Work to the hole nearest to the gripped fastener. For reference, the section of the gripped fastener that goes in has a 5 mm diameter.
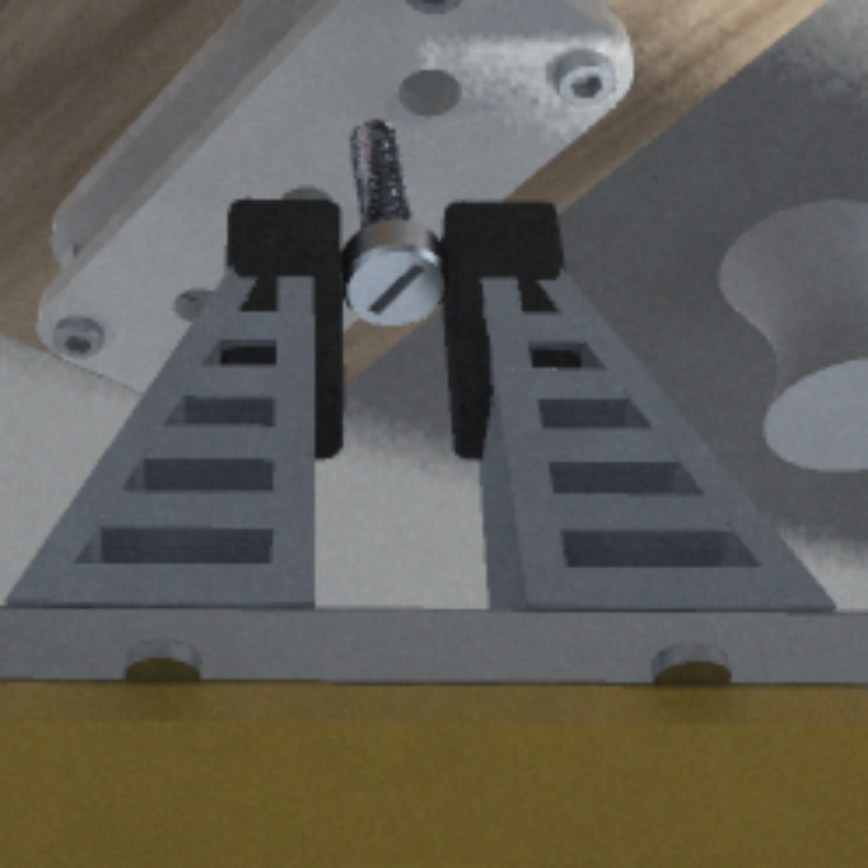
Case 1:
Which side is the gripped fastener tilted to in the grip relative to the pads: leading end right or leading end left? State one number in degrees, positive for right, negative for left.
-3.1
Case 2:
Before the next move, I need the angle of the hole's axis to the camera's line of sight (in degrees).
42.0
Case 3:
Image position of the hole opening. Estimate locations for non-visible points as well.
(429, 93)
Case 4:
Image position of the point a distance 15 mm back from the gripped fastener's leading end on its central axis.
(386, 229)
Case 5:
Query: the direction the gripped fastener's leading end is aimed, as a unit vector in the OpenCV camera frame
[-0.05, -0.60, 0.79]
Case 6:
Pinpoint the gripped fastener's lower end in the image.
(372, 137)
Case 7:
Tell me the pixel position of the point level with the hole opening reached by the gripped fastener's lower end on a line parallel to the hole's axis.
(371, 114)
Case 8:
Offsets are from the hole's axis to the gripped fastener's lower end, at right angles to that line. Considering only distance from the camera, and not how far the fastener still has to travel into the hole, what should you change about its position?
Move it closer to the camera
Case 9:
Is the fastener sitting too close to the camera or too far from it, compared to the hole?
Too far
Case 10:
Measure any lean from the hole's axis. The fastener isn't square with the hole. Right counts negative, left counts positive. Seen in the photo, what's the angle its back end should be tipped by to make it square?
3.9°
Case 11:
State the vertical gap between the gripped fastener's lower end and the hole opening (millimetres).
3.4
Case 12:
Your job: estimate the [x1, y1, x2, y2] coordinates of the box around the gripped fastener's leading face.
[348, 117, 396, 157]
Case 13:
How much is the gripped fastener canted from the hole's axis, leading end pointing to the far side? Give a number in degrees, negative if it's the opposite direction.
+8.5
